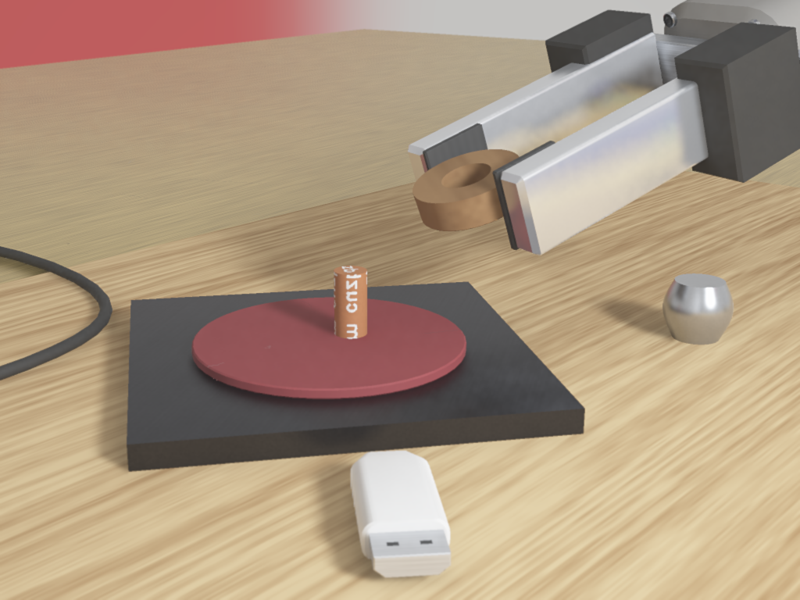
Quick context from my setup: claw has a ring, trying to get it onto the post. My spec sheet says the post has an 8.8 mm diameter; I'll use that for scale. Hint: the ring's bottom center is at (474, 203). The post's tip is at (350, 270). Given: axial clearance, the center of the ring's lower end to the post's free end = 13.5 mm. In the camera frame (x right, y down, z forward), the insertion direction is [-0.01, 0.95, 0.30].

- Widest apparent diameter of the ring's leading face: 111 px
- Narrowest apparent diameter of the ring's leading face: 46 px
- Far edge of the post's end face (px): (351, 265)
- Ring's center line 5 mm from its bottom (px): (470, 187)
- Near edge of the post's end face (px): (349, 274)
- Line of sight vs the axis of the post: 74 degrees
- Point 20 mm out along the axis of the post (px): (349, 196)
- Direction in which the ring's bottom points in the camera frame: [0.30, 0.83, 0.46]
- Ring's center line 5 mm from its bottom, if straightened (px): (475, 185)
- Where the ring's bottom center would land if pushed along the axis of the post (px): (473, 250)
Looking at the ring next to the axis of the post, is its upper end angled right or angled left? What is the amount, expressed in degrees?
18 degrees left
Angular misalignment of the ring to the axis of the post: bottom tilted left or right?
Right
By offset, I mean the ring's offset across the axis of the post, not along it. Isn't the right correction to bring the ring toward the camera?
Yes
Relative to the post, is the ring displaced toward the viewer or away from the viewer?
Away from the viewer
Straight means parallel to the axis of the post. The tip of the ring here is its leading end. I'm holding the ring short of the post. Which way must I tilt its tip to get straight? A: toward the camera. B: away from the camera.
A
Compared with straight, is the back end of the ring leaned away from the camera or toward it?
Toward the camera
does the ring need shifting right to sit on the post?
no
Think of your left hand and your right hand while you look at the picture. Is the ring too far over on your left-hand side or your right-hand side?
It's too far over on the right-hand side.
